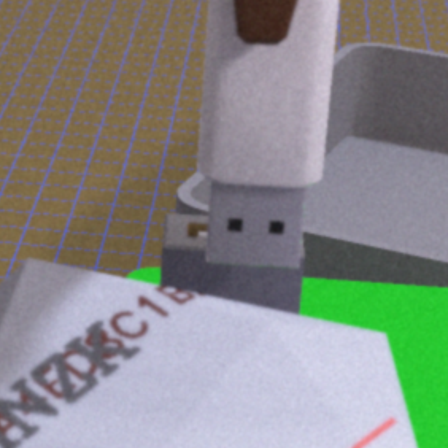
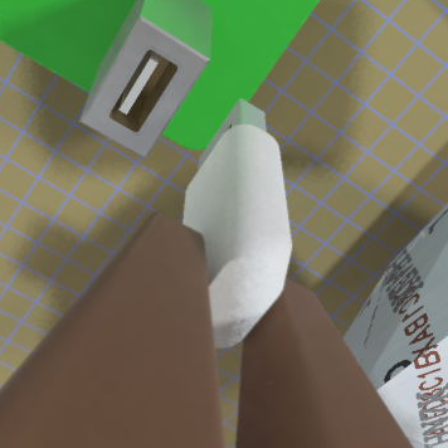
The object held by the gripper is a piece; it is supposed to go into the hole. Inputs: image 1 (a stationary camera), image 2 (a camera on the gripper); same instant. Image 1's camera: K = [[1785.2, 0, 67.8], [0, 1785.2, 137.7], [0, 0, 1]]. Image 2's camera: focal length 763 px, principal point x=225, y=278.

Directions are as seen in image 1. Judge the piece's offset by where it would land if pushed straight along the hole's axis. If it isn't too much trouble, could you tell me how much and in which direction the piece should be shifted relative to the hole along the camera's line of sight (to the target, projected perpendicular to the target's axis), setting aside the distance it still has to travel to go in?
14.2 mm away from the camera

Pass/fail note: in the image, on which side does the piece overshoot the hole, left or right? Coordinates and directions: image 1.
Right
